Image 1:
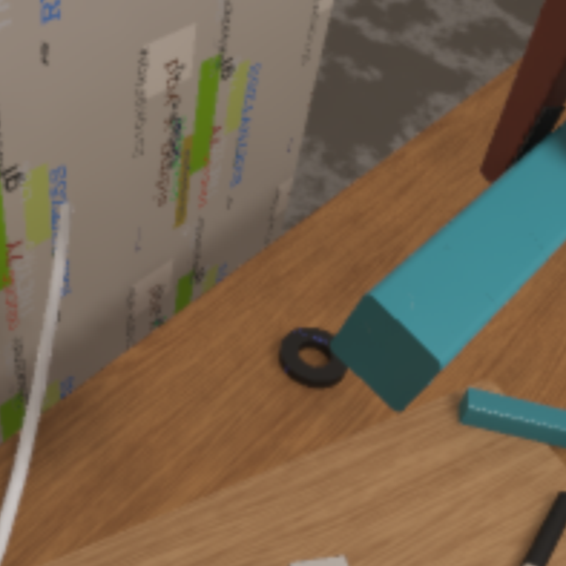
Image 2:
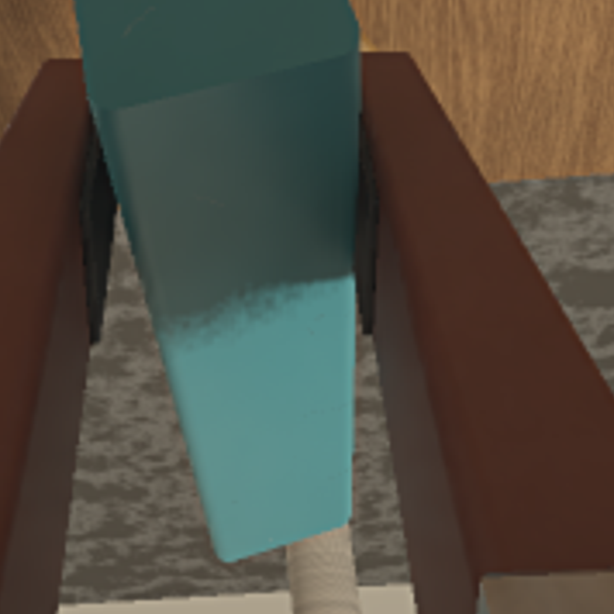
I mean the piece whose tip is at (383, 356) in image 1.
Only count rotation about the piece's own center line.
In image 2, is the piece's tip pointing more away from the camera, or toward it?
away
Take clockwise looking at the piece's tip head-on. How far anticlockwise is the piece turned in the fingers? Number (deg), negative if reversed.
-12
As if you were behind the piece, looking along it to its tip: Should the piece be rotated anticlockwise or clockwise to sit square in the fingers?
clockwise
